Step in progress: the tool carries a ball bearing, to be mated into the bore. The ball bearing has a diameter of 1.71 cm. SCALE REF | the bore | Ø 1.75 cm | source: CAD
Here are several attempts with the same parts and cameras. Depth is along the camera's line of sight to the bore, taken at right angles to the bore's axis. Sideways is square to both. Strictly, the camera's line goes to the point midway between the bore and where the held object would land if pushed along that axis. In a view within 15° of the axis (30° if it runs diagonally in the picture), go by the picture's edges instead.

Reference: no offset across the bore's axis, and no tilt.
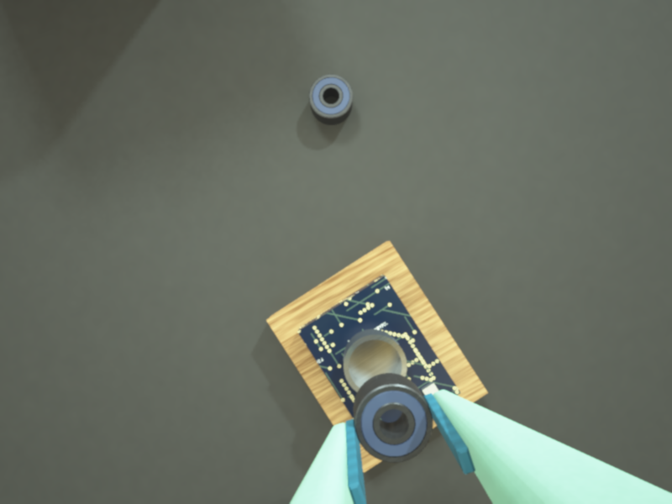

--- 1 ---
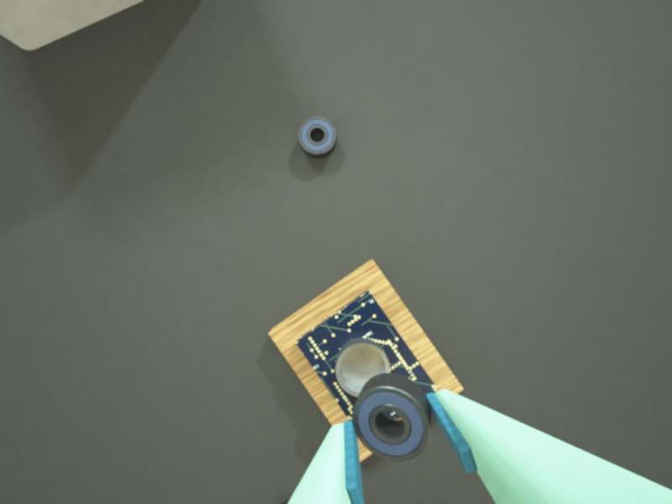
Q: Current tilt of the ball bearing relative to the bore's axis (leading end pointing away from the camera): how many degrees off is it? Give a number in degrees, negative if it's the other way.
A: -1
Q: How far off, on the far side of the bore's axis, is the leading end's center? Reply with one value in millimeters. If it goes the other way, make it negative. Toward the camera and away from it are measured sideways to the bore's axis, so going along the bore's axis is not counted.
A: -6.4
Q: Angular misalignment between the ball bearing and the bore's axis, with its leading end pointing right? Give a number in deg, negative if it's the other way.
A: 18
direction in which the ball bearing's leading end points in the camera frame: [0.31, -0.09, 0.95]

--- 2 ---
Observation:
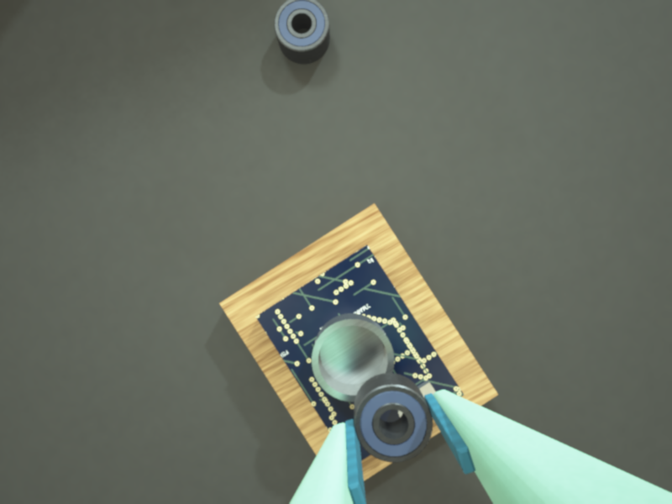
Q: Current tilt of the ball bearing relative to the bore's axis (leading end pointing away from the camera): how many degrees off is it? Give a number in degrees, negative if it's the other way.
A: 0
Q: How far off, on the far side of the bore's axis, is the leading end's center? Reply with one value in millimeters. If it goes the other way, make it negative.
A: 11.8
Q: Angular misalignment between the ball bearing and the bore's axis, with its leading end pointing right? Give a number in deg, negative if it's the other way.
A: 2
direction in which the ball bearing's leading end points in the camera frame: [0.05, 0.00, 1.00]

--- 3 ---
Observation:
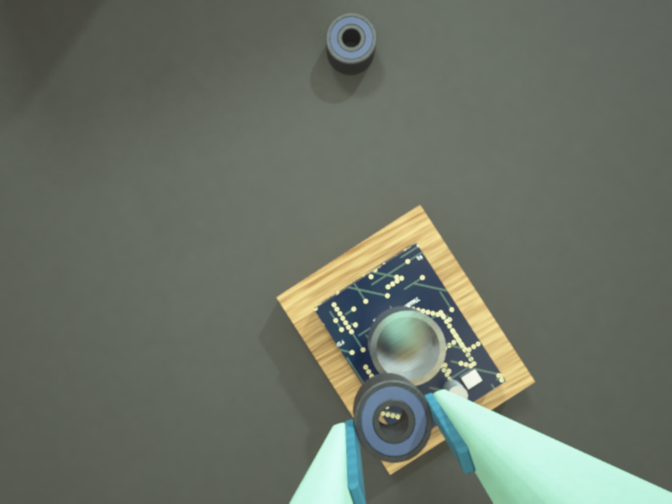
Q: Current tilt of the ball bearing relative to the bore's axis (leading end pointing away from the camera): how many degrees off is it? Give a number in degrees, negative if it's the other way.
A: 6
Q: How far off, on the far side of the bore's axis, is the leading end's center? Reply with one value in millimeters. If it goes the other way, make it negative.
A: 6.8
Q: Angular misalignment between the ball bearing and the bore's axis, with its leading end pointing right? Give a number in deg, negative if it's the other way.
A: -4
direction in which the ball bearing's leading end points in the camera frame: [-0.01, 0.13, 0.99]
